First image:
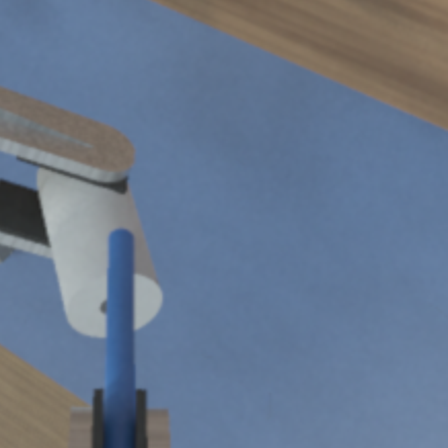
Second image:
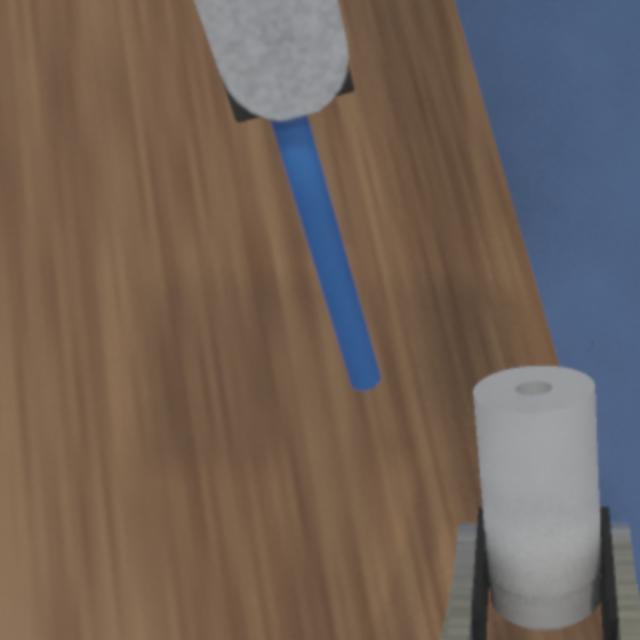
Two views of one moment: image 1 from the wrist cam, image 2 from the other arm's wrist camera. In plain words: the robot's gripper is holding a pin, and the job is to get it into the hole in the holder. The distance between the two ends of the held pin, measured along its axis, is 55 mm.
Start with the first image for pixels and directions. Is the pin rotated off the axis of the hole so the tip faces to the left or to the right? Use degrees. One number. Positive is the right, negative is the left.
10
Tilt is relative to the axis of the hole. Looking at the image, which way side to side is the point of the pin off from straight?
Right
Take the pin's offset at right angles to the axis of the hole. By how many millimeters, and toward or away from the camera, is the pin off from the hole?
22 mm toward the camera.
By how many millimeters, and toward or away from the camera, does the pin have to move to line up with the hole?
22 mm away from the camera.
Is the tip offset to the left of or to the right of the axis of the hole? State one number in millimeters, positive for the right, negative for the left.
4
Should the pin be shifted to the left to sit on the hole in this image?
Yes
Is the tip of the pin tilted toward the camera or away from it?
away
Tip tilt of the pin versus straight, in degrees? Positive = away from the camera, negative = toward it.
+12°
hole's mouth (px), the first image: (114, 306)
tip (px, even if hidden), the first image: (121, 235)
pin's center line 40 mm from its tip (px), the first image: (119, 426)
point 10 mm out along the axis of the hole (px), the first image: (126, 351)
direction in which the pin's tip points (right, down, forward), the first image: [0.03, -0.59, 0.80]
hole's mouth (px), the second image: (533, 388)
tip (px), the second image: (367, 384)
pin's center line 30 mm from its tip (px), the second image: (305, 173)
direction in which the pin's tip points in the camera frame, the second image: [0.16, 0.81, 0.57]
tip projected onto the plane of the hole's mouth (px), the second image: (371, 419)
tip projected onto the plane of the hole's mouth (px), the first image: (114, 213)
